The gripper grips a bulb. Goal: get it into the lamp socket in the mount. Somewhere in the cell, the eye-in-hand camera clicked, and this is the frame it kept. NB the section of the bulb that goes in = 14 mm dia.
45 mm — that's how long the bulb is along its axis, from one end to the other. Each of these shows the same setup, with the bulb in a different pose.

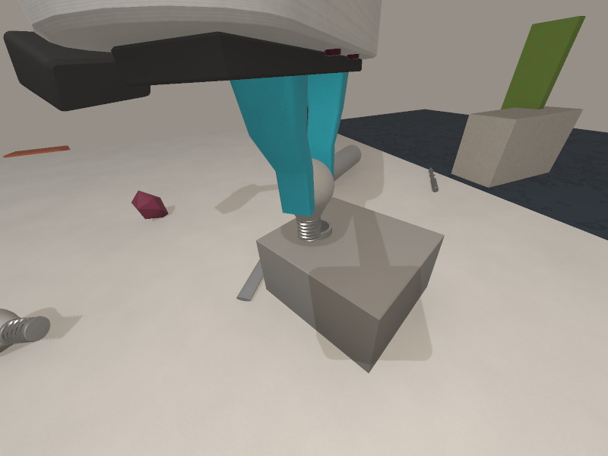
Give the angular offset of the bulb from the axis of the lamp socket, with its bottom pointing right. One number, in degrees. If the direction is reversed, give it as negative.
0
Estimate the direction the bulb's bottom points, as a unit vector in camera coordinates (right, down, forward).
[0.05, 0.83, 0.55]

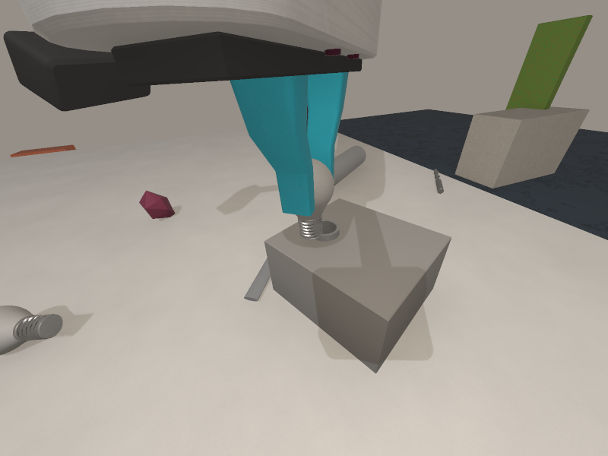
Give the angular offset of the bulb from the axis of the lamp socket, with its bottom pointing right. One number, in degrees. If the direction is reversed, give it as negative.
2
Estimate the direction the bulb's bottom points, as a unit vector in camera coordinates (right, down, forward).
[0.09, 0.78, 0.61]

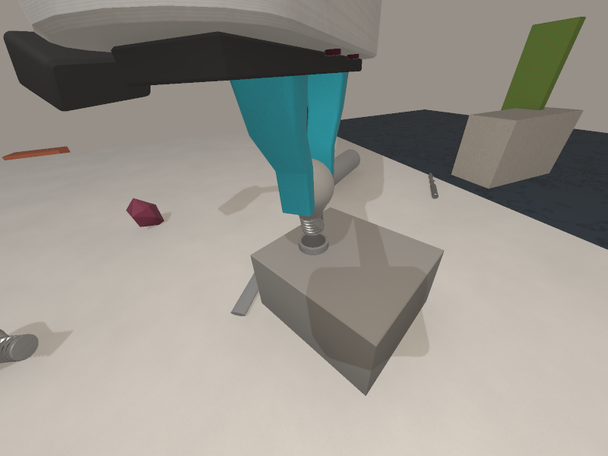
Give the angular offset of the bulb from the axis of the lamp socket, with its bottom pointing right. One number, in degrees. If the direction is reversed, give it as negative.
4
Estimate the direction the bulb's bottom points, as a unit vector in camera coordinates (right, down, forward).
[0.13, 0.69, 0.71]

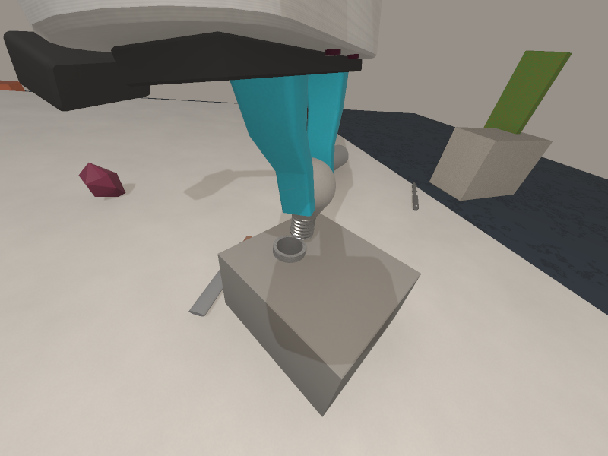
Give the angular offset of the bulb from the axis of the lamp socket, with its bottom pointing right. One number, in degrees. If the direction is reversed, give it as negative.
0
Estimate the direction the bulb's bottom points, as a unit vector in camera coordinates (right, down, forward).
[-0.12, 0.80, 0.59]

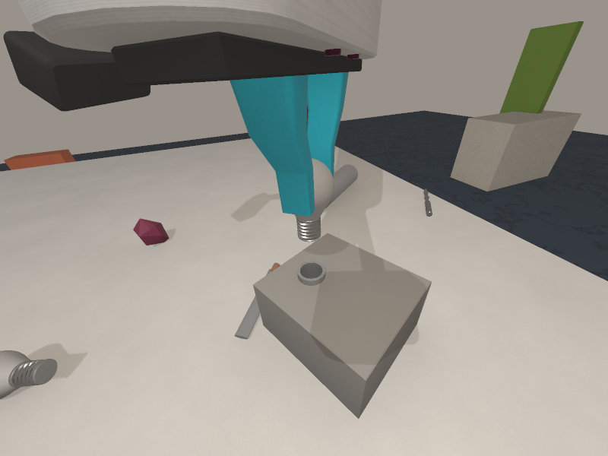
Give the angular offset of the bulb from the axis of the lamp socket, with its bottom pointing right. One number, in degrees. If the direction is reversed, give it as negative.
0
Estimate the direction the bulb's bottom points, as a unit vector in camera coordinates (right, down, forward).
[0.05, 0.83, 0.55]

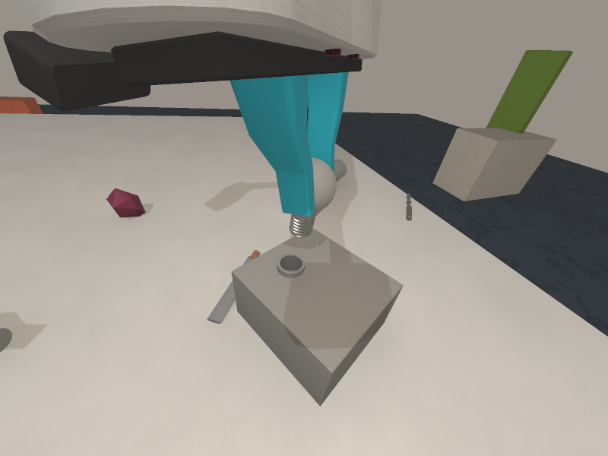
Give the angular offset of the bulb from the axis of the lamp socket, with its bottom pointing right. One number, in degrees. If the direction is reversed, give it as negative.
-4
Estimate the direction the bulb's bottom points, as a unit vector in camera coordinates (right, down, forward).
[-0.15, 0.74, 0.66]

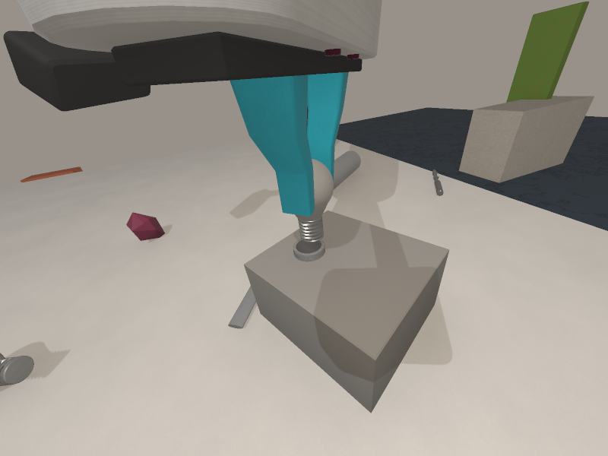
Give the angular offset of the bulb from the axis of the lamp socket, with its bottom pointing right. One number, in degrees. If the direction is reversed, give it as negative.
0
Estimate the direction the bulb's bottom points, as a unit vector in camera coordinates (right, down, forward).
[0.12, 0.84, 0.53]

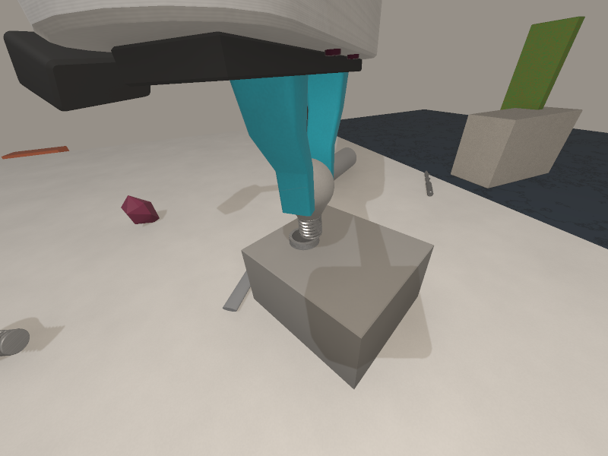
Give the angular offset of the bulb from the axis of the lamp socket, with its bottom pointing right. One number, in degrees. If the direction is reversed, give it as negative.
2
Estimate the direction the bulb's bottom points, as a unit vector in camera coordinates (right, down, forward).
[0.08, 0.78, 0.62]
